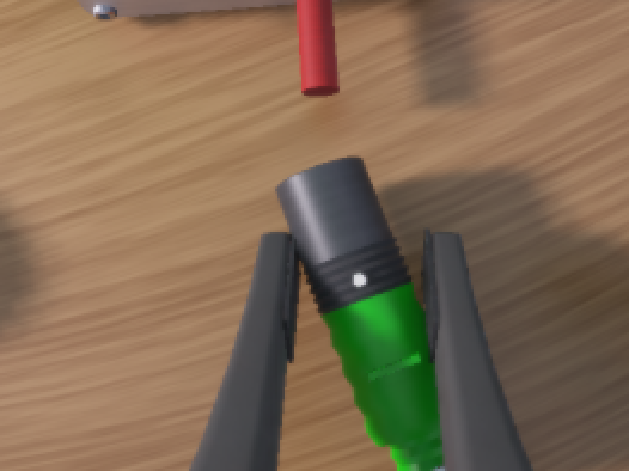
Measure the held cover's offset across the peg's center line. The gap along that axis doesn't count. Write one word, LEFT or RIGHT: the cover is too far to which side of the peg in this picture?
LEFT
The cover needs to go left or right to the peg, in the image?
Right
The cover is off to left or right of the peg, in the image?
Left
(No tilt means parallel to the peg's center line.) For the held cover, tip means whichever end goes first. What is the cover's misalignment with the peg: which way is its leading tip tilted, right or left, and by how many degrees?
Left, 16 degrees
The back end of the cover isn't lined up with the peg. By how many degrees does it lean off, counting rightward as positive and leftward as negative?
+16°
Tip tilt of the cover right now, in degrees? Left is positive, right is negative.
+16°
